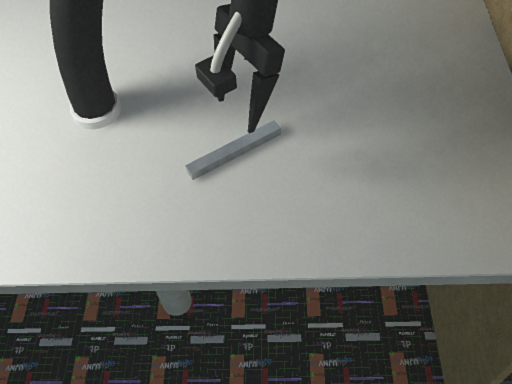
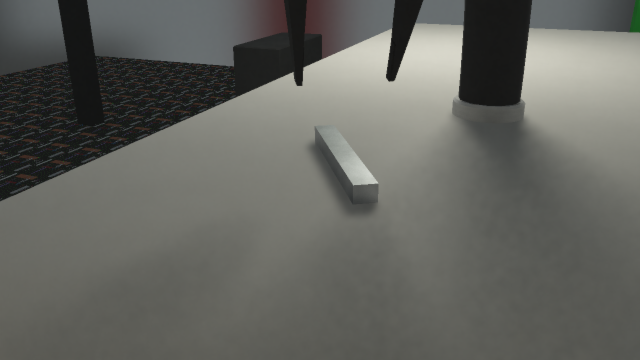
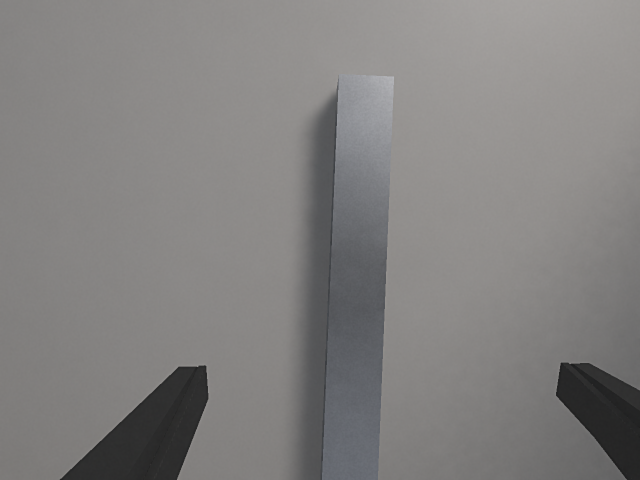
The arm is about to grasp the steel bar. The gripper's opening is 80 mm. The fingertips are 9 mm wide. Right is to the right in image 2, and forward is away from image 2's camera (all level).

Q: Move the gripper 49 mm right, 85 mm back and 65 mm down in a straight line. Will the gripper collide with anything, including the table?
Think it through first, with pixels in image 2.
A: Path of the gripper's tip: [345, 81] to [408, 184]
Height above the table: 86 mm to 20 mm
Nothing is in the way.
Answer: No
